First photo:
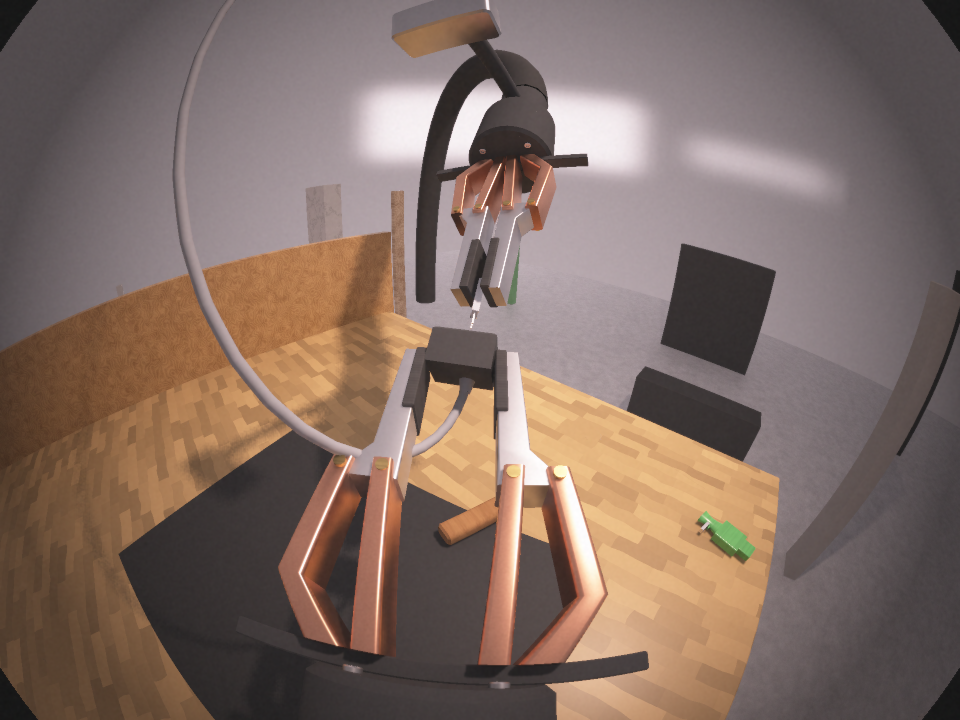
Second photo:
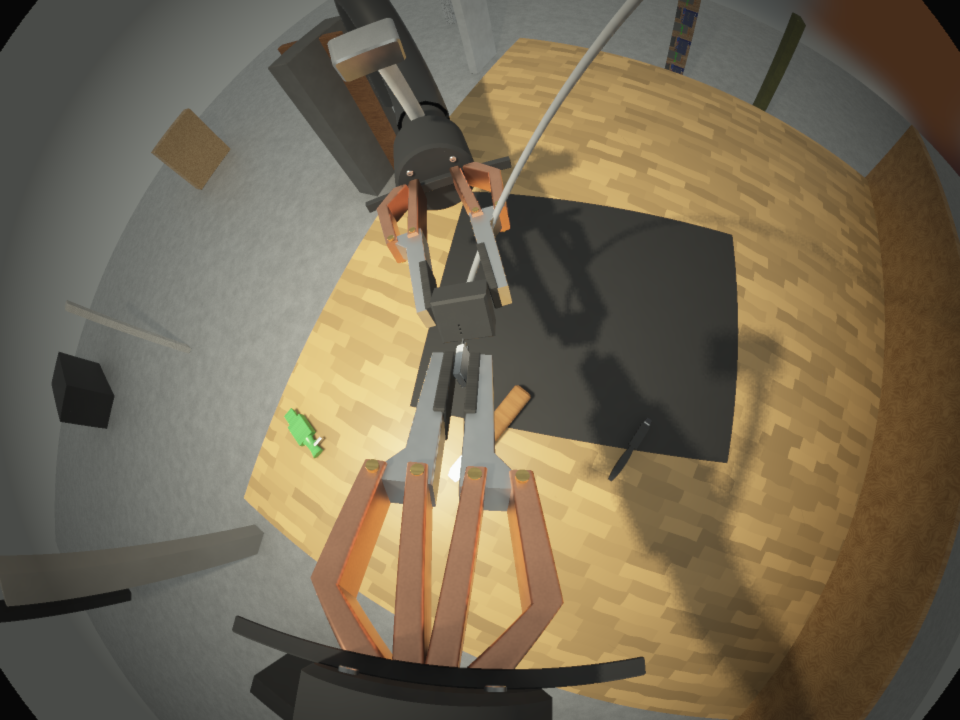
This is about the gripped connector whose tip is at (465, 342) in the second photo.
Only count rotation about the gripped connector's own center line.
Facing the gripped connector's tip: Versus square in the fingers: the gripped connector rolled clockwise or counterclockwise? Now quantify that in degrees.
26° clockwise
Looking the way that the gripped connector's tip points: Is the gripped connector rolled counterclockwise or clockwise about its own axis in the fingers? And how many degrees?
26° counterclockwise
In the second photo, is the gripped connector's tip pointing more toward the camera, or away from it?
away
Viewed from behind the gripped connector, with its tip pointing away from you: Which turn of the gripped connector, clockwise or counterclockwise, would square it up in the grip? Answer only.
clockwise
